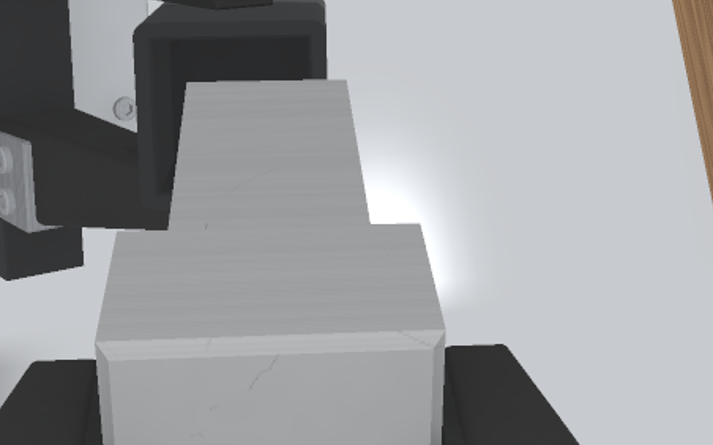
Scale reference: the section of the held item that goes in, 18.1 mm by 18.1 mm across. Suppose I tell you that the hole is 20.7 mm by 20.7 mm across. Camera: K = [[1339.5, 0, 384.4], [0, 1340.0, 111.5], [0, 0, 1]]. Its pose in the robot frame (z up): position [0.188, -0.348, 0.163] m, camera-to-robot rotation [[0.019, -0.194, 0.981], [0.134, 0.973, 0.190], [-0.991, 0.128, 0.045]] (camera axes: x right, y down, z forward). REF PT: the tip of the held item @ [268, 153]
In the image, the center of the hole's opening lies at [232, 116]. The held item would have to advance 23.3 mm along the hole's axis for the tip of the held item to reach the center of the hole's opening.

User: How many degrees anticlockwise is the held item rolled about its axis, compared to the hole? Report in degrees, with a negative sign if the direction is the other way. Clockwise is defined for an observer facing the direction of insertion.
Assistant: -0.9
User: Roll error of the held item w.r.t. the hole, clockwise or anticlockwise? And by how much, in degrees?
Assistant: Clockwise, 0.9°
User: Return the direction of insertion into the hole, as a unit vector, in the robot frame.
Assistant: [1.00, 0.00, 0.06]
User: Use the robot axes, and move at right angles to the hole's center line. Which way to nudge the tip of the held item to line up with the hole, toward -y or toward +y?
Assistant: -y
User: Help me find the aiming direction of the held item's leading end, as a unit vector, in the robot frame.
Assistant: [0.97, -0.22, 0.08]
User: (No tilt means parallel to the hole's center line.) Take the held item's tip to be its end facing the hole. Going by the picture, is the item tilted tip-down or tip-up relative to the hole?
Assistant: tip-up
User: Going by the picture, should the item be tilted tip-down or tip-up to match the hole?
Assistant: tip-down
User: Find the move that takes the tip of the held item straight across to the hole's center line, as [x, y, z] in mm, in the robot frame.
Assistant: [-0.4, -0.7, 5.7]
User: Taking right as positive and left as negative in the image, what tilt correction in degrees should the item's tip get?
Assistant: 2.5°
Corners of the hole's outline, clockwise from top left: [151, 40], [308, 37], [312, 189], [158, 193]
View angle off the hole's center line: 11.5°
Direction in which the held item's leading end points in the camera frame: [-0.09, -0.39, 0.92]
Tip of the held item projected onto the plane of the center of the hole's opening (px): [275, 115]
